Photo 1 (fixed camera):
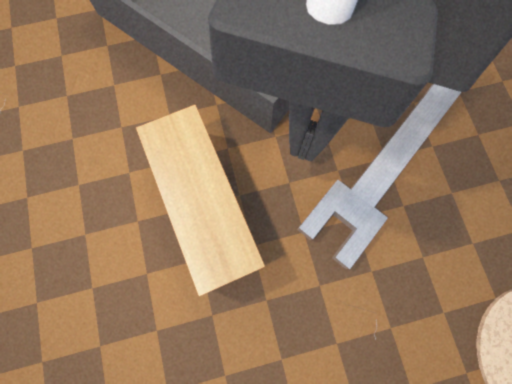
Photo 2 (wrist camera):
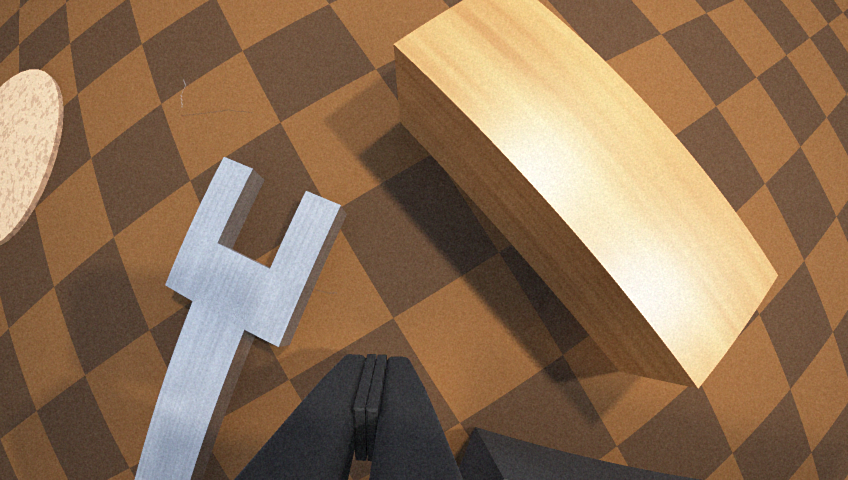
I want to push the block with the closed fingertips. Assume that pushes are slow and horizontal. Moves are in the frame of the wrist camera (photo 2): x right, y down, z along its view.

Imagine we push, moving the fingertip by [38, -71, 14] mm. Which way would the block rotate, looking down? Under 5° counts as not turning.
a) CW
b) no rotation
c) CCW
a

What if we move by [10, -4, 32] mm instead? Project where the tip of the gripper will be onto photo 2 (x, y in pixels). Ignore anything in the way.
[417, 337]

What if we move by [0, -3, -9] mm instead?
[373, 375]

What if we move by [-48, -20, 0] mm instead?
[205, 296]

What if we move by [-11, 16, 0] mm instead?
[338, 429]

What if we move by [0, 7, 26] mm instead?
[386, 371]
